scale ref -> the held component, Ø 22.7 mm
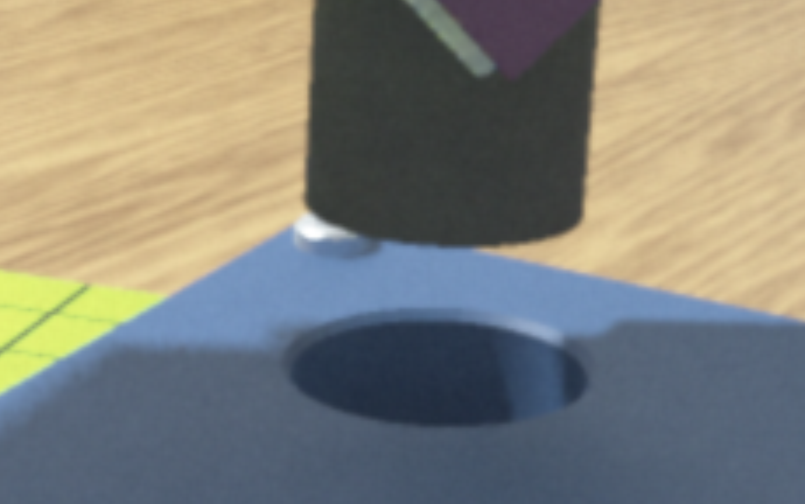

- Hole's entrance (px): (439, 365)
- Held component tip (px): (443, 207)
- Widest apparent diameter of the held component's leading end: 280 px
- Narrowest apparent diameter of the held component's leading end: 78 px
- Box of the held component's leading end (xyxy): [304, 169, 583, 248]
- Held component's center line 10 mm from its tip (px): (451, 84)
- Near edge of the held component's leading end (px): (442, 247)
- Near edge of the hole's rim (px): (436, 423)
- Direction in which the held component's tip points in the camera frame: [-0.04, 0.89, 0.45]
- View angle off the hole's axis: 68 deg
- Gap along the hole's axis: 14.7 mm
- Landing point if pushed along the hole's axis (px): (436, 378)
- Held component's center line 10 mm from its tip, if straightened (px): (448, 86)
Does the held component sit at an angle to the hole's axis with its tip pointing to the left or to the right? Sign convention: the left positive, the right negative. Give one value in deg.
1
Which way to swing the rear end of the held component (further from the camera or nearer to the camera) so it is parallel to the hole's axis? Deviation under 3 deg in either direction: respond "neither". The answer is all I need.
Nearer
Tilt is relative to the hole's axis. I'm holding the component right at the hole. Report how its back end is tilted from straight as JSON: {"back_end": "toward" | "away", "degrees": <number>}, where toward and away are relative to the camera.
{"back_end": "away", "degrees": 4}
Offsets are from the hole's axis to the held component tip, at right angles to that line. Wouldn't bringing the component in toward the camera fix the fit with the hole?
No
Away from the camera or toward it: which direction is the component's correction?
Away from the camera.
